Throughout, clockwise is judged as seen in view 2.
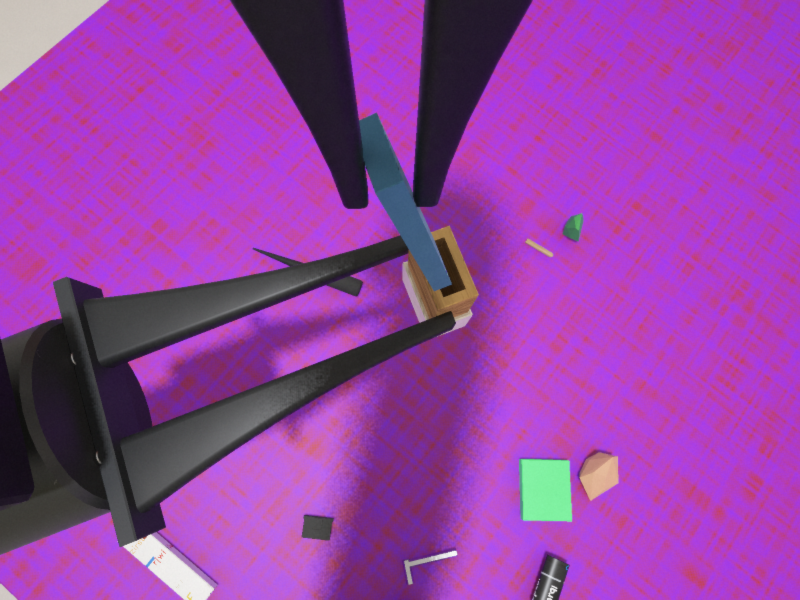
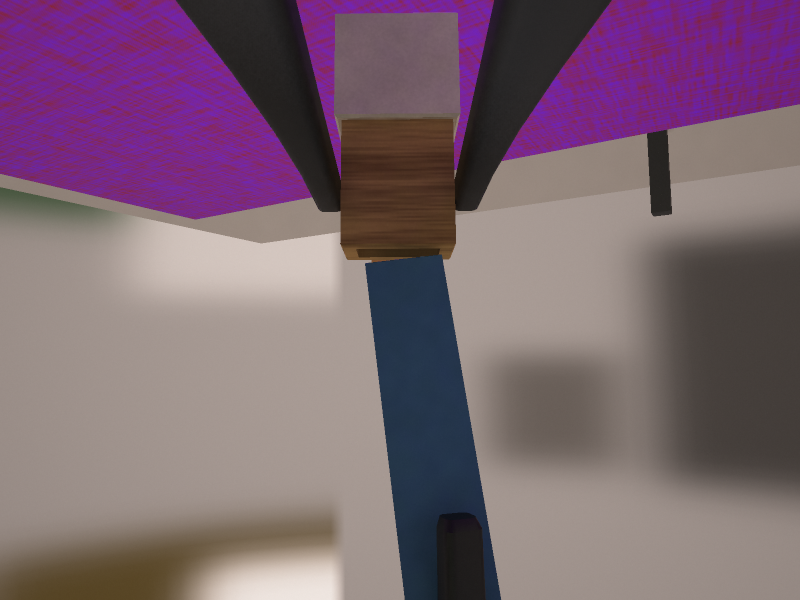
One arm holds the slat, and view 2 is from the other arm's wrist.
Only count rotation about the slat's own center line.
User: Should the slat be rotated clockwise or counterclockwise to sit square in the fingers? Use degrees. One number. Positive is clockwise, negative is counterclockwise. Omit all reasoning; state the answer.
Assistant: +17
